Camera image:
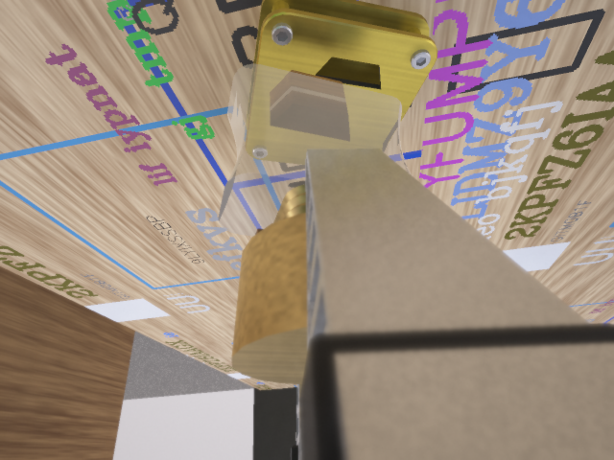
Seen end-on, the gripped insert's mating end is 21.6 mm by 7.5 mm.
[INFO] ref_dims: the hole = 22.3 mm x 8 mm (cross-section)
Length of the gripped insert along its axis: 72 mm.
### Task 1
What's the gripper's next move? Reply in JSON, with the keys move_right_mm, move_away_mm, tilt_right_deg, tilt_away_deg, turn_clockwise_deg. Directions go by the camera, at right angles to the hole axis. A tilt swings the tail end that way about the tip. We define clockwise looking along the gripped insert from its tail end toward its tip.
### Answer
{"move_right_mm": 11.3, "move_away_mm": 7.4, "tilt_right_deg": 0, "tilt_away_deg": 3, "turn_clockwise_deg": -4}
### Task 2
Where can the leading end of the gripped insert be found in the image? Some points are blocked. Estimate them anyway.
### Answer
(312, 87)
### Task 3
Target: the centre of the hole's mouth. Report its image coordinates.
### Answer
(351, 72)
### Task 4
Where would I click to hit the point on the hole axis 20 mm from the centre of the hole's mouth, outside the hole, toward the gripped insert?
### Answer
(360, 120)
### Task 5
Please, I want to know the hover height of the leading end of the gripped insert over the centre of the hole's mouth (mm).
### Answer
12.3 mm
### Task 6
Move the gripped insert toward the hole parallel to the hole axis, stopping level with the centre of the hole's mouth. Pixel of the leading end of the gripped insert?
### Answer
(309, 58)
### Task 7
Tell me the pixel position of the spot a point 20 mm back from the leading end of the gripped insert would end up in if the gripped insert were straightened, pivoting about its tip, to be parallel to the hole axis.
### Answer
(317, 142)
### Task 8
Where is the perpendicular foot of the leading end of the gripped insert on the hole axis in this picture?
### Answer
(356, 101)
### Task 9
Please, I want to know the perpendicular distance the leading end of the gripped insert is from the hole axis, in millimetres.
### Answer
13.5 mm
